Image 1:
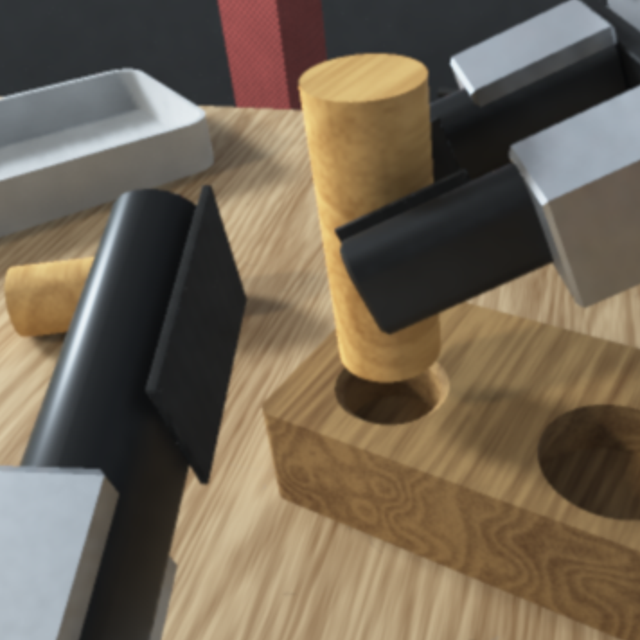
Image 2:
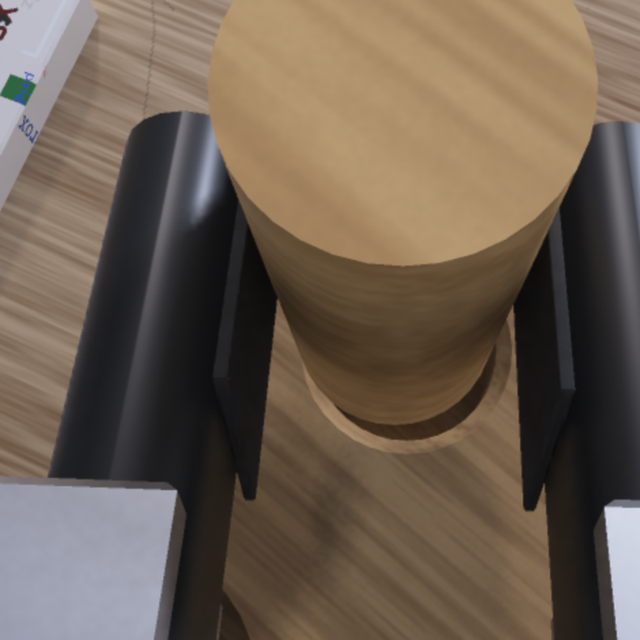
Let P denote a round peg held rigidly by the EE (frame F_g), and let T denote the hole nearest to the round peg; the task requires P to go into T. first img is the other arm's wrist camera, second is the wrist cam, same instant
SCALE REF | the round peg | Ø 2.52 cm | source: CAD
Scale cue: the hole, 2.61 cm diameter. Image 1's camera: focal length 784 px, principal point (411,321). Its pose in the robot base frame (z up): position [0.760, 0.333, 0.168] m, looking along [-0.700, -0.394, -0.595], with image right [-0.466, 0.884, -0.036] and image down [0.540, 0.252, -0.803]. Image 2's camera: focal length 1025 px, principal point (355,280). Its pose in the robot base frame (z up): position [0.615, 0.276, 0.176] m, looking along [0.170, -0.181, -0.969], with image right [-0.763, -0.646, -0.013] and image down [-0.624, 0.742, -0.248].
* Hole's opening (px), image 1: (391,384)
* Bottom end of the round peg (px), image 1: (390,347)
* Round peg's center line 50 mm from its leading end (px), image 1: (372,165)
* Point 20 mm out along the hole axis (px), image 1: (387,323)
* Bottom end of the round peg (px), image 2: (394,327)
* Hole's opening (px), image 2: (406,347)
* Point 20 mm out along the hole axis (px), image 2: (412,317)
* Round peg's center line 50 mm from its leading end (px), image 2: (398,186)
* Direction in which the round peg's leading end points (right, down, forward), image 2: [0.03, 0.28, 0.96]
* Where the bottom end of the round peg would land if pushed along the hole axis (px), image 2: (391,347)
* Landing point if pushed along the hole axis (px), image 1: (393,390)

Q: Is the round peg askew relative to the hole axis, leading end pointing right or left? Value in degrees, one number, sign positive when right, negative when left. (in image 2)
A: +1

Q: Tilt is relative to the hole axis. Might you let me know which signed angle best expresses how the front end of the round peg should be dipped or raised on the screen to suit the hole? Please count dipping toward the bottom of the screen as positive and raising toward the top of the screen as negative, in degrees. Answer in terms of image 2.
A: -2°

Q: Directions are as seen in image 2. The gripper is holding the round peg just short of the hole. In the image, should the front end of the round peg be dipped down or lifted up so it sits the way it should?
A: up

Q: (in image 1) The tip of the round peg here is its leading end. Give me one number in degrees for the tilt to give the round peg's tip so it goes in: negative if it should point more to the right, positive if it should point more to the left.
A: +2°
